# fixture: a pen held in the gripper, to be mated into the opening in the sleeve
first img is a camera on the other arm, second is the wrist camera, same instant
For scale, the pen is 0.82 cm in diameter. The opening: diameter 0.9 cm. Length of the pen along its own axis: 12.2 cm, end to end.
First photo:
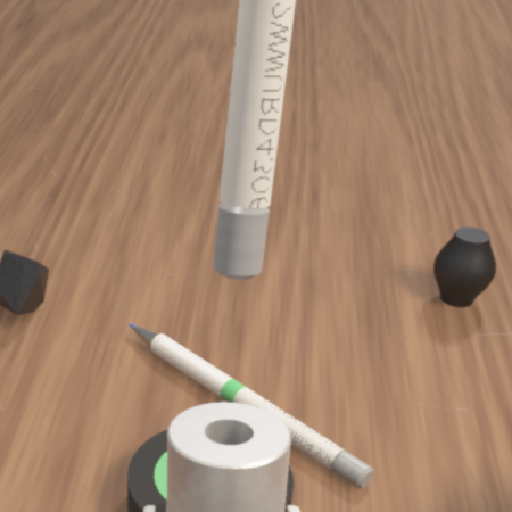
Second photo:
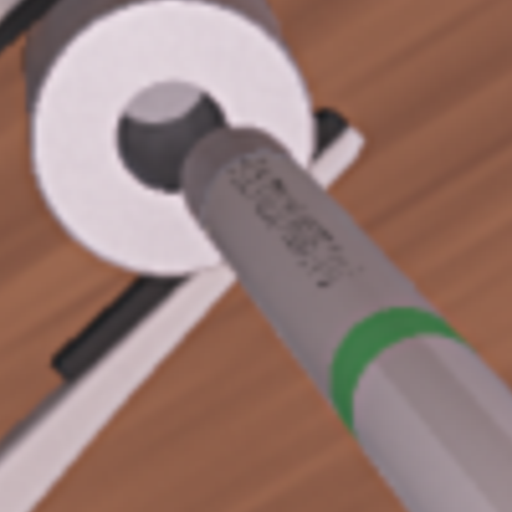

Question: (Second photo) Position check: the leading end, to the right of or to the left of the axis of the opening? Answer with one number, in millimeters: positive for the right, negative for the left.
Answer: 3.1
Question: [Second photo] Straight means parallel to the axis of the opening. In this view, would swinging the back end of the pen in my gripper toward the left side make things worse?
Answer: No
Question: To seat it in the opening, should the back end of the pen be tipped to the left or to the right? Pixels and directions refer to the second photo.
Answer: left
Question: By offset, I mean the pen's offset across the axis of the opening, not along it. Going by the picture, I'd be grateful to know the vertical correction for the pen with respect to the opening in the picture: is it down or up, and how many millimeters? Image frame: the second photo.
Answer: Down, 2.3 mm
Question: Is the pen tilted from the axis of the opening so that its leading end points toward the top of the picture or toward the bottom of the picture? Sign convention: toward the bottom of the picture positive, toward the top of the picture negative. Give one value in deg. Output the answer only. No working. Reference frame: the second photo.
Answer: 0
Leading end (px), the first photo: [236, 273]
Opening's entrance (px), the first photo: [228, 432]
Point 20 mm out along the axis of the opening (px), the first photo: [234, 331]
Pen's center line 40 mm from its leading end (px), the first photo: [265, 17]
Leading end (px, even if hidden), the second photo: [236, 179]
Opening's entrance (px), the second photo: [172, 137]
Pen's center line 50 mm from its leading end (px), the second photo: [373, 345]
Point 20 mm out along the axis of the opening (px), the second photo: [186, 187]
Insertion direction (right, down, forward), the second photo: [-0.09, -0.15, 0.98]
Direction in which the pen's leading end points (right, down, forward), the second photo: [-0.19, -0.15, 0.97]
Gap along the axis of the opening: 28.8 mm
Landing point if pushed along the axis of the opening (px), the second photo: [212, 107]
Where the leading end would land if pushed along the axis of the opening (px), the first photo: [228, 421]
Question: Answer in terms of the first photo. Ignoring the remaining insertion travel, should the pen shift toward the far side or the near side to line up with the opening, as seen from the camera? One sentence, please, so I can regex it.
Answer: It should shift toward the near side.
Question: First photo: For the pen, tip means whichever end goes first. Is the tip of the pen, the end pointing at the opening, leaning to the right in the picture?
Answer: No
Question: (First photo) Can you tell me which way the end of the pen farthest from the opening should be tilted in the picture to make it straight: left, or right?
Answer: Left
